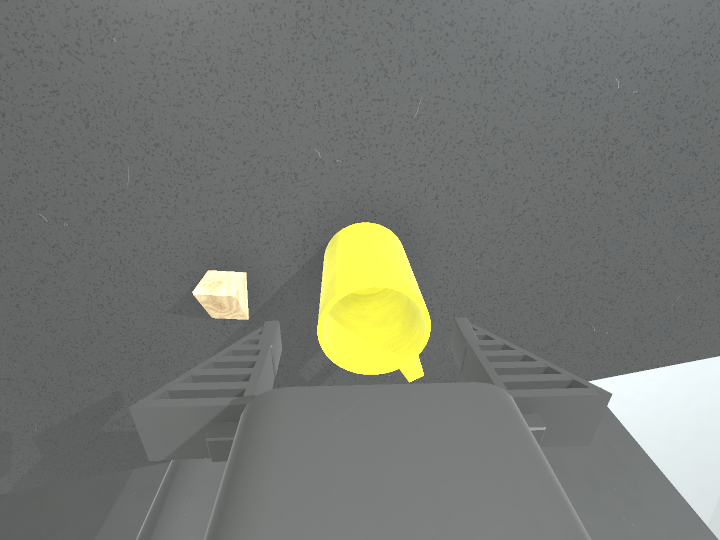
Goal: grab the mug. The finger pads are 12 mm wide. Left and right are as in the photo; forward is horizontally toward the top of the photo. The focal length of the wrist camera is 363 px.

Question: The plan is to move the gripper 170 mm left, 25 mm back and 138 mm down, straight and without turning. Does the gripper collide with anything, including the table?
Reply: No.

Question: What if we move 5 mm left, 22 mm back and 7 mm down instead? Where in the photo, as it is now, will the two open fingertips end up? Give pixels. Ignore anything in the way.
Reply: (276, 366) and (430, 362)

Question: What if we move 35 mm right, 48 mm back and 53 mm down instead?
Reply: (360, 344) and (475, 342)

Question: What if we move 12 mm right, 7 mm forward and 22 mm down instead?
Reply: (312, 292) and (464, 290)

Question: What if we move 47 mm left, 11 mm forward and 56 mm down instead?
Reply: (203, 255) and (337, 254)
